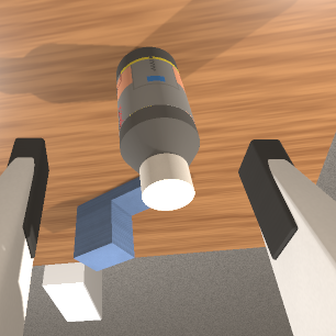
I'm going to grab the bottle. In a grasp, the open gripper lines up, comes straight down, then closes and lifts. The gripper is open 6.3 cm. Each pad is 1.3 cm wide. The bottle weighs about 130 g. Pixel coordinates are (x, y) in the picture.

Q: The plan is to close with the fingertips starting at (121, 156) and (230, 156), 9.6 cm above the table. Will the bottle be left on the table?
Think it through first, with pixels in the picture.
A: Way in: clear.
The fingers overlap it by 2.3 cm from their tips.
Width at the pads: 3.1 cm
Once gripped, the pads press on it about 20° from head-on.
Weight: about 130 g
Center of mass: (153, 113), 0.6 cm horizontally from the middle of where it's gripped
The pads can hold that.
Answer: No.
